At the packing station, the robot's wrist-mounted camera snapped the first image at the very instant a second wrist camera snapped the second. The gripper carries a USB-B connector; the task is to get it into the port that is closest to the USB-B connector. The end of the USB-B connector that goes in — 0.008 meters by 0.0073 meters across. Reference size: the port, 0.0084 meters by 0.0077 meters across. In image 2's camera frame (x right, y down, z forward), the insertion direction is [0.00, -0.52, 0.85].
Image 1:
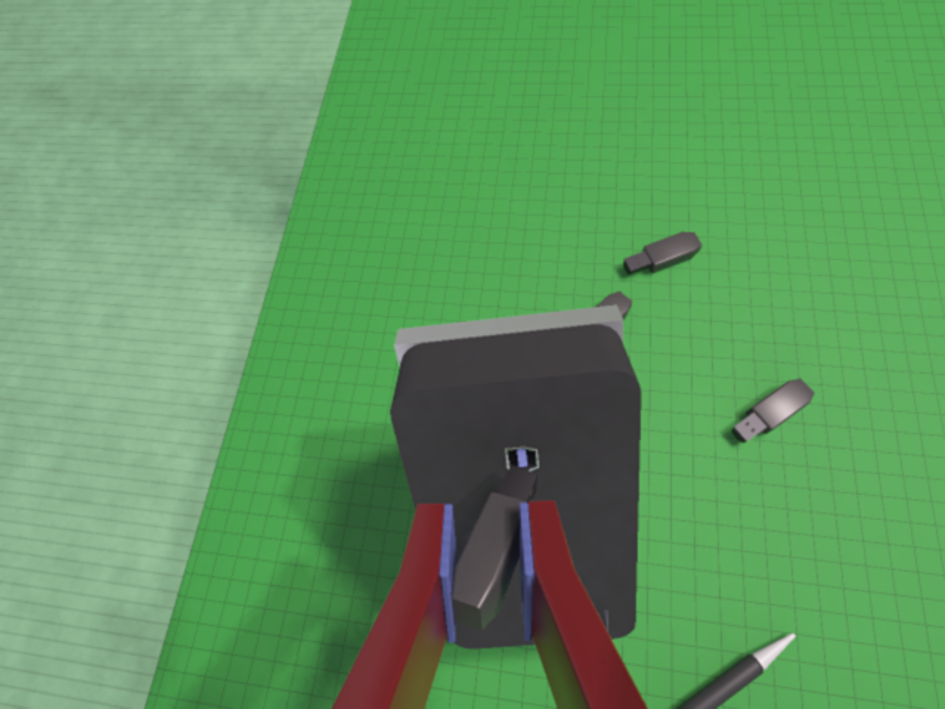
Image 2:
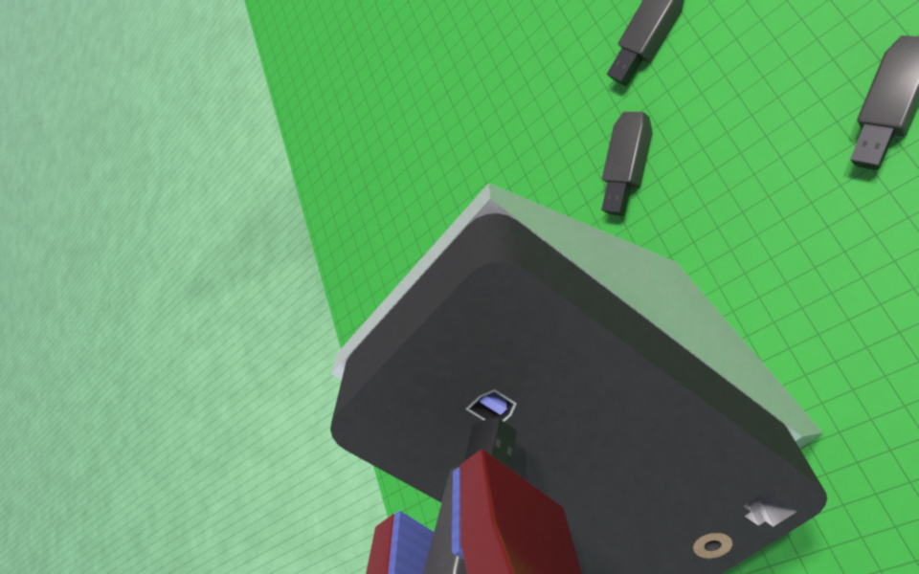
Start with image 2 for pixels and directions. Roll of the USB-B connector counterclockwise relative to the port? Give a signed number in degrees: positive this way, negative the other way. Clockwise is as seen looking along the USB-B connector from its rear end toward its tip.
-5.3
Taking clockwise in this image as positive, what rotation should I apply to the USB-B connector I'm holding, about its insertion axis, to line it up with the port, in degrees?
-5.3°
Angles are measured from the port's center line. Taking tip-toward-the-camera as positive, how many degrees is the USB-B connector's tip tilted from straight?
16.3 degrees
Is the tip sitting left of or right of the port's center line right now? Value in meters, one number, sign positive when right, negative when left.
+0.001
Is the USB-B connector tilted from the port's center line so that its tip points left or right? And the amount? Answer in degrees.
right, 14.2°
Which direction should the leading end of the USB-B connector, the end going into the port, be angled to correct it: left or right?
left
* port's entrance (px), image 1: (522, 460)
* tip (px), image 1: (524, 478)
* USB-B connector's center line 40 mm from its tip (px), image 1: (466, 614)
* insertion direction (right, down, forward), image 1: [0.00, -0.52, 0.85]
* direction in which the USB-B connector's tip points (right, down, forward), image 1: [0.36, -0.53, 0.76]
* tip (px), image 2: (497, 427)
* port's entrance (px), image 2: (493, 407)
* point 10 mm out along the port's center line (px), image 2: (495, 438)
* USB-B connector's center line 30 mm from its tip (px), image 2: (467, 562)
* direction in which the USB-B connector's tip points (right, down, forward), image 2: [0.23, -0.73, 0.64]
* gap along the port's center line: 0.006 m
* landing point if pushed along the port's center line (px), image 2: (495, 409)
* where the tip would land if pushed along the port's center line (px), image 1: (522, 462)
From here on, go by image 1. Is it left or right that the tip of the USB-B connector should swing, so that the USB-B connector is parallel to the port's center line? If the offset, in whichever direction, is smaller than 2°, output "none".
left
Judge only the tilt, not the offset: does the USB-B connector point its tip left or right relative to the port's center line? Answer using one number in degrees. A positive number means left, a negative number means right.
-21.4
